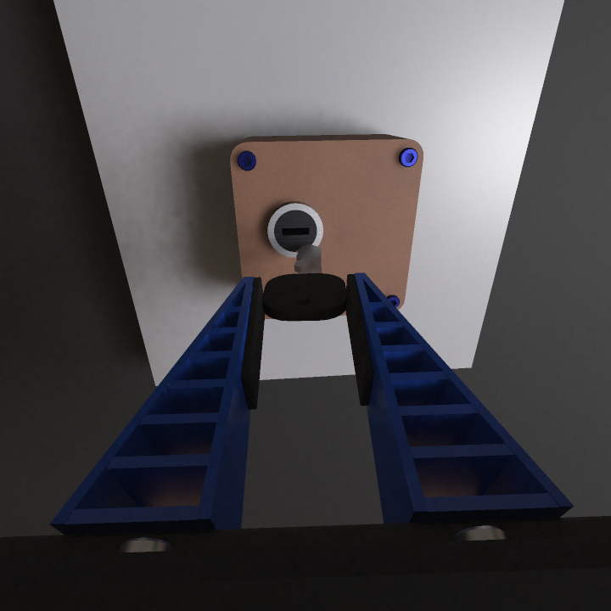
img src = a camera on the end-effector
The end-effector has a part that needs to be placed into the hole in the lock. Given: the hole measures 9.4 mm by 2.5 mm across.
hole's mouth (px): [295, 231]
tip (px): [308, 247]
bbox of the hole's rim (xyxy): [281, 227, 309, 235]
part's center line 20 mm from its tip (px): [306, 269]
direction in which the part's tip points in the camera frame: [0.03, -0.47, 0.88]
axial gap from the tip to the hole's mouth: 0.3 mm
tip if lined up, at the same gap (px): [295, 231]
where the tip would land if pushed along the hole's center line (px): [308, 247]

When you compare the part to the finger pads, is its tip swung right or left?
right

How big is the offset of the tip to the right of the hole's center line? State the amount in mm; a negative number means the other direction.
3.2

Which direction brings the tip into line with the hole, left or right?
left

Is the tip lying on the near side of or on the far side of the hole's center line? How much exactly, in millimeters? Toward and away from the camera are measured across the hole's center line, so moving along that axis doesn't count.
6.7 mm to the far side

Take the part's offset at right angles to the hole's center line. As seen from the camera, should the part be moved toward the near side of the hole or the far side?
near

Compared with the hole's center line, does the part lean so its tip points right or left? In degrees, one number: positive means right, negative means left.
6
